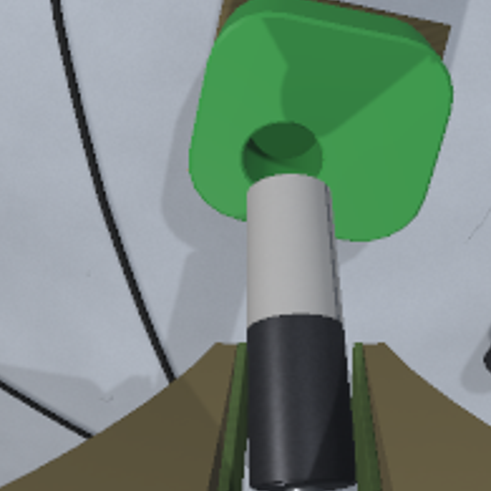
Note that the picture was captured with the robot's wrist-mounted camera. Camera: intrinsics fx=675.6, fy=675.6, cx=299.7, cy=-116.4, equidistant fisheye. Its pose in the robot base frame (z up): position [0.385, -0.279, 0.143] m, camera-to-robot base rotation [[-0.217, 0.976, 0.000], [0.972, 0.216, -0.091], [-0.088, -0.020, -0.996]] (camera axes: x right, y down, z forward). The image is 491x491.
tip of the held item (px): (288, 194)
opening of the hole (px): (282, 160)
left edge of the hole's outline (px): (242, 158)
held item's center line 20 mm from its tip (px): (293, 301)
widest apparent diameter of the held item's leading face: 84 px
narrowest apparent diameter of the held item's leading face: 43 px
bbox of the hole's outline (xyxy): [242, 123, 322, 195]
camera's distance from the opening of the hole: 13.1 cm
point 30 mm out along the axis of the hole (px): (278, 237)
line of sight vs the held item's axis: 58°
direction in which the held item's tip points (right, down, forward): [-0.05, -0.53, 0.85]
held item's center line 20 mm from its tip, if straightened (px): (286, 254)
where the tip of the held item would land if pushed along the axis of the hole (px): (290, 161)
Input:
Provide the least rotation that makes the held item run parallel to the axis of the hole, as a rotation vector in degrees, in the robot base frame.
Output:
[10, -30, 3]
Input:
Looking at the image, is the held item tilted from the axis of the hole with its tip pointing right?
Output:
no
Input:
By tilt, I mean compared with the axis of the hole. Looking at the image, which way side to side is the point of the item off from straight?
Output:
Left
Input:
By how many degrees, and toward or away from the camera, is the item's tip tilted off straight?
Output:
32 degrees, toward the camera.
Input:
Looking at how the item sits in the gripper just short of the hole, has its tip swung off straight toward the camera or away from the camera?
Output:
Its tip has swung 32° toward the camera.
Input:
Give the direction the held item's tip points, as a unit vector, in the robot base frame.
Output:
[-0.50, -0.24, -0.83]
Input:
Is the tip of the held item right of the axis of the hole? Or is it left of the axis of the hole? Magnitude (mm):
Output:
1.4 mm right
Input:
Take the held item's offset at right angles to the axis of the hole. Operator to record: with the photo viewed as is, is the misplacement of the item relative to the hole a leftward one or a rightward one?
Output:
Rightward
